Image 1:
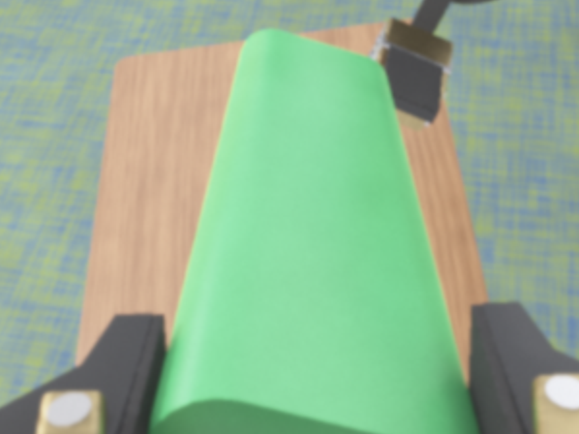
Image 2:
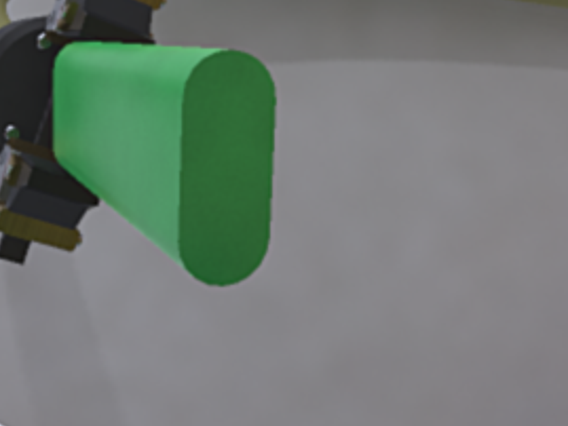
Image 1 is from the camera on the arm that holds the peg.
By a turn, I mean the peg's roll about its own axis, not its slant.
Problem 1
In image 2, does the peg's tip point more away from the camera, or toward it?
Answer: toward

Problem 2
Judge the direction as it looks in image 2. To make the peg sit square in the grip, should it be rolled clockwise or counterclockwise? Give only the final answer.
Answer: clockwise

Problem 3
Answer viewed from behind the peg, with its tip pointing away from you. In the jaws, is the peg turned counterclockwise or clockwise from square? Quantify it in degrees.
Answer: clockwise, 19°

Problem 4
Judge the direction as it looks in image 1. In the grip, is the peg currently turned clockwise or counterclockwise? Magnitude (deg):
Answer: clockwise, 19°

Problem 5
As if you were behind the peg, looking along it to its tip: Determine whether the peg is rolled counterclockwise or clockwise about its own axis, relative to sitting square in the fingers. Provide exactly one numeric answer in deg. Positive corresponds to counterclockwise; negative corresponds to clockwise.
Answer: -19
